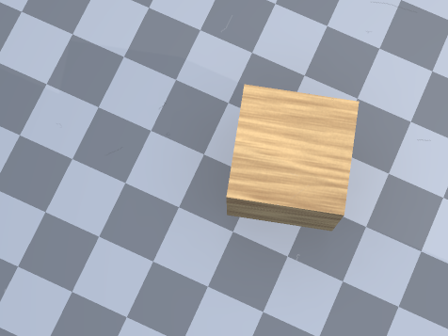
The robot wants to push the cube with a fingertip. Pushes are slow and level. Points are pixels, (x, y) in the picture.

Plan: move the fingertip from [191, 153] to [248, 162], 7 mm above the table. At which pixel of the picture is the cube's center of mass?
[290, 160]

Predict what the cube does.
It slides along with almost no turn.
